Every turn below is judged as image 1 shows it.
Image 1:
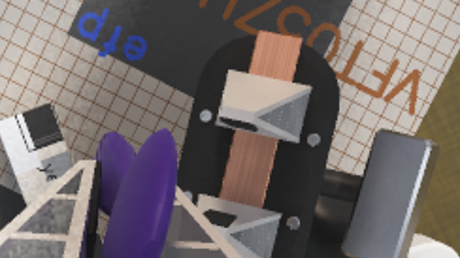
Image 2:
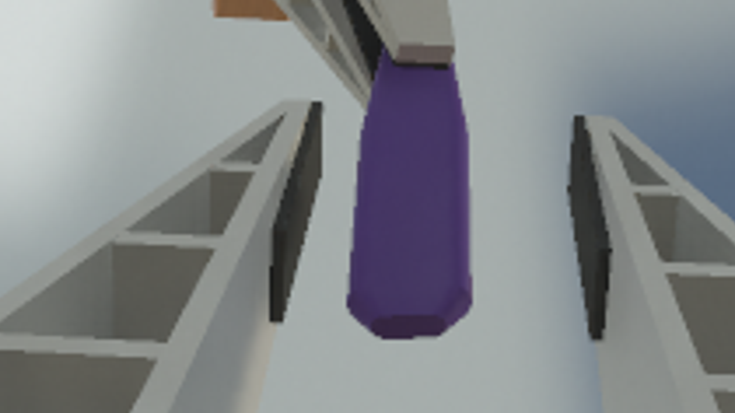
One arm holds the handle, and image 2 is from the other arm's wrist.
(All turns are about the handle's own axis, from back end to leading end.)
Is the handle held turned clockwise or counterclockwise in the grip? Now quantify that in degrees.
Clockwise, 15 degrees
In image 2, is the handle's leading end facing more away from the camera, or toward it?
Toward
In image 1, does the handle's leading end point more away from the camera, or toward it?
Away
